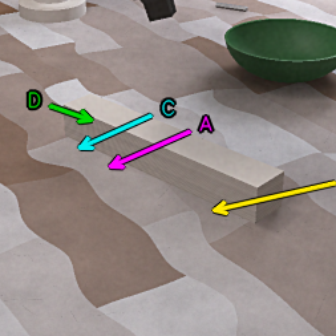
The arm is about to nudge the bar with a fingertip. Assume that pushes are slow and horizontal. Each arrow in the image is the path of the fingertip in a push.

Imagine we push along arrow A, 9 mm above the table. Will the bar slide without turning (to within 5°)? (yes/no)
no

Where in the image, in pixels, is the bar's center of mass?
(164, 151)

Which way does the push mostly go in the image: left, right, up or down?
left

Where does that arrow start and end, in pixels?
From (189, 131) to (111, 166)
